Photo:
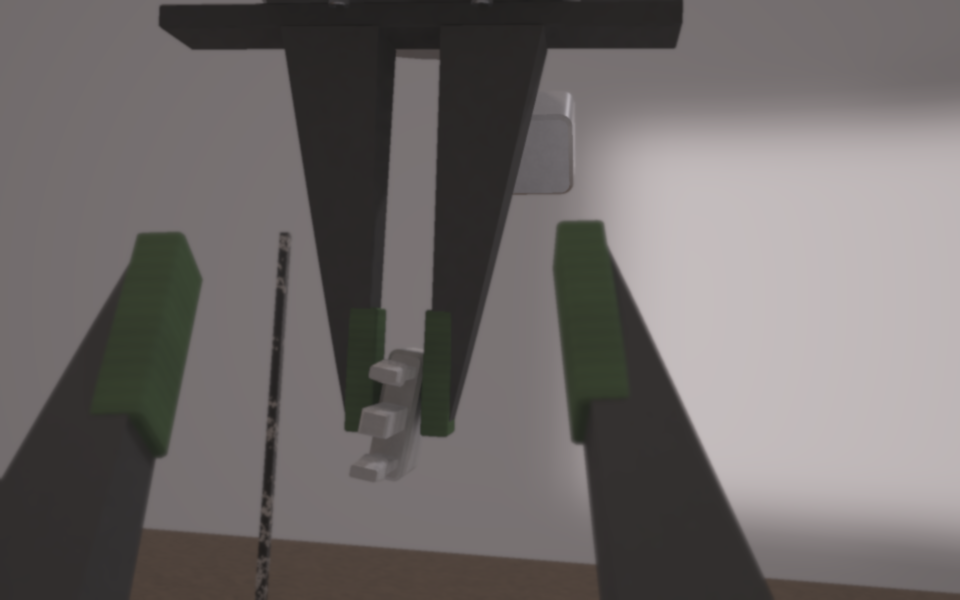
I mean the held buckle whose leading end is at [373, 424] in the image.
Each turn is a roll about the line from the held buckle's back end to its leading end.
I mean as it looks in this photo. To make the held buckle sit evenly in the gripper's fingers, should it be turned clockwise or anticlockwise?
Anticlockwise
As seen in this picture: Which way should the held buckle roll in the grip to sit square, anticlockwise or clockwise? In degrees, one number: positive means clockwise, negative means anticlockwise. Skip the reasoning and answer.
-9
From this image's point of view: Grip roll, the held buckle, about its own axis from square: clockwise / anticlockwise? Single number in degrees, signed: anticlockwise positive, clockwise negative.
-9
